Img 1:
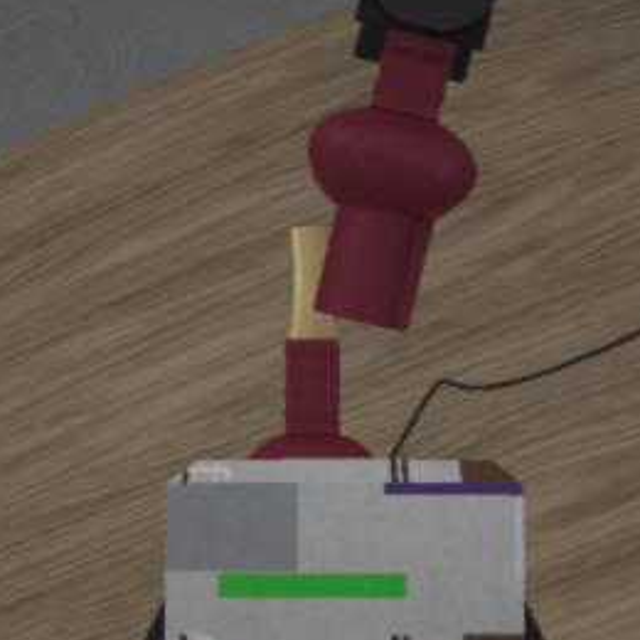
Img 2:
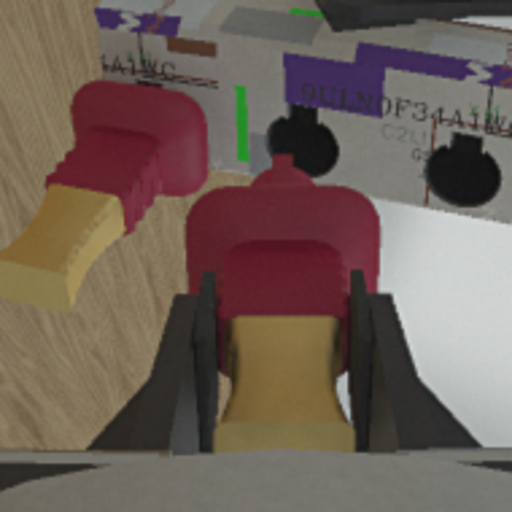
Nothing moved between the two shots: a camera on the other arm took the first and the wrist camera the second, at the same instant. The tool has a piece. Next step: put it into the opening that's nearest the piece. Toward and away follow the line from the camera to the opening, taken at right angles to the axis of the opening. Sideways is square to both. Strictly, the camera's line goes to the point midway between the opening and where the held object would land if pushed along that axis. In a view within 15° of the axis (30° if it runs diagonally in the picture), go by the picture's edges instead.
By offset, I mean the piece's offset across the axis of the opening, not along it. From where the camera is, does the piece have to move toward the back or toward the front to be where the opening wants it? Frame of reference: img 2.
back

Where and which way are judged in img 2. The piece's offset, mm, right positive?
1.2 mm

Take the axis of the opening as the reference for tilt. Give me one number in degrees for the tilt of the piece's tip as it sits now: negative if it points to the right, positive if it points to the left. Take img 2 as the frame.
+10.8°

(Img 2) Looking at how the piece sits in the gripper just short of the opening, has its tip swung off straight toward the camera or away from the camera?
Its tip has swung 19.3° away from the camera.

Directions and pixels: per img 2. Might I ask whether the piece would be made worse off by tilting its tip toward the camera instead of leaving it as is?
No

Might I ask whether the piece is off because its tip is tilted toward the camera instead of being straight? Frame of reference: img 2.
No
